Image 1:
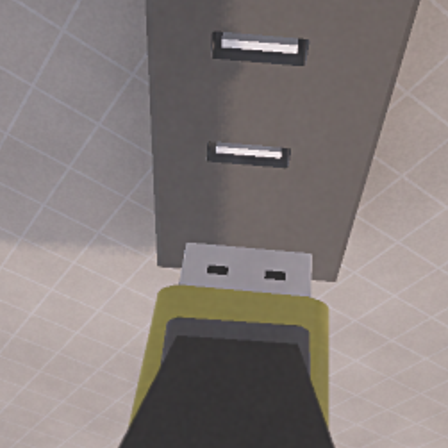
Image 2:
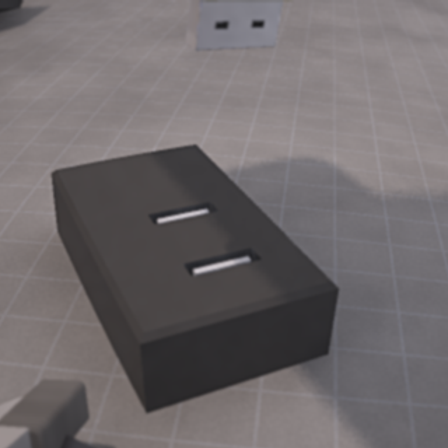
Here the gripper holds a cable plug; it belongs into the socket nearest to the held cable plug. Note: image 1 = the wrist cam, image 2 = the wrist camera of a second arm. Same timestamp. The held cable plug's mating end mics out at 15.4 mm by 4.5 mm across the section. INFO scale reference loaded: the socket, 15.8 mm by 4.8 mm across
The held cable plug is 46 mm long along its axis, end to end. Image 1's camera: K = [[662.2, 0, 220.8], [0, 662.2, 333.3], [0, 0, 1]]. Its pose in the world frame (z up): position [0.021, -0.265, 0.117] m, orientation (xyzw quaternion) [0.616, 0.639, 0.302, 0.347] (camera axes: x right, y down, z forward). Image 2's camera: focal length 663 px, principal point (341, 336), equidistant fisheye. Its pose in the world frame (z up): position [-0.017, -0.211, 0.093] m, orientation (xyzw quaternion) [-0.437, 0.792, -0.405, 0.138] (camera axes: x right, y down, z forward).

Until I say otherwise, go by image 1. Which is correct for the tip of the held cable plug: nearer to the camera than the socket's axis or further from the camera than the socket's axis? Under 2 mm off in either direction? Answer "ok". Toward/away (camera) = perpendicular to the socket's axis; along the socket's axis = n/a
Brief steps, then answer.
Image 1: tip at (248, 259), socket at (259, 49)
Image 2: tip at (231, 45), socket at (222, 261)
Let g be the gap along the axis, d the offset away from image 1's camera, and s the offset to the right in image 1
s ≈ 0.4 mm
In image 1 it looks 24.0 mm out along the axis: 0.52 g + 0.85 d = 24.0
In image 2 it looks 37.6 mm out along the axis: 0.83 g + 0.49 d - 0.26 s = 37.6
Solving: g = 45.0 mm, d = 0.7 mm
So: ok
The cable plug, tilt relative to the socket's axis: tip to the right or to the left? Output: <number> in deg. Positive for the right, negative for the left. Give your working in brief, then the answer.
Tip at (248, 259)
10 mm back along its center line: (241, 321)
If it were straight, that would be at (244, 324)
The difference has a component of 2.9 px to the left
At about 8.68 px/mm, that's 2.9 / 8.68 = 0.3 mm
Its tail end leans asin(0.3 / 10) = 2° that way, so its tip points to the right
So: +2
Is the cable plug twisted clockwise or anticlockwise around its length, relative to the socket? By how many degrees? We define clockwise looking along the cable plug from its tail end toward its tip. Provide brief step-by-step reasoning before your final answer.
Across its tip, its midline runs from (186, 253) to (310, 265)
Matched to the socket, that would run from (186, 252) to (310, 266)
So it's rolled about 2° anticlockwise
So: 2° anticlockwise
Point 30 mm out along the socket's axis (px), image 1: (251, 173)
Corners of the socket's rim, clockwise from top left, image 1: (211, 30), (310, 39), (305, 66), (210, 58)
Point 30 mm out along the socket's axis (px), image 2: (229, 125)
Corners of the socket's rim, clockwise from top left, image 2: (182, 264), (251, 247), (262, 259), (191, 276)
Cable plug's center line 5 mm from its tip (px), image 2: (234, 17)
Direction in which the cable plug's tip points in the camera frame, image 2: [-0.19, 0.74, 0.65]
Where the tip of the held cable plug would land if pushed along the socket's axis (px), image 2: (219, 260)
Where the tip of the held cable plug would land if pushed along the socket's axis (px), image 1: (261, 53)
